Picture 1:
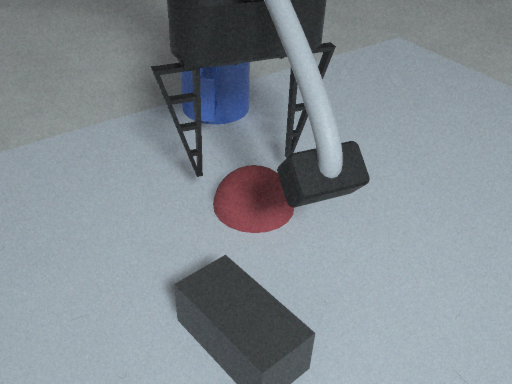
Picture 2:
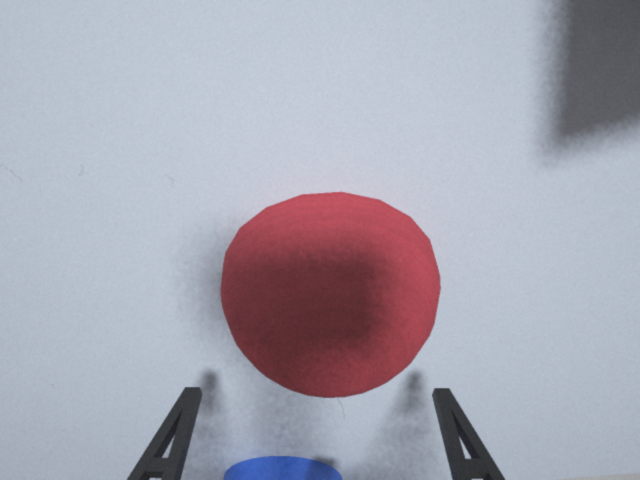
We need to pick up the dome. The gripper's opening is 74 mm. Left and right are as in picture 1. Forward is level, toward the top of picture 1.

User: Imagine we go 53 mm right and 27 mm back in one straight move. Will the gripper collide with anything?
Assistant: Yes.
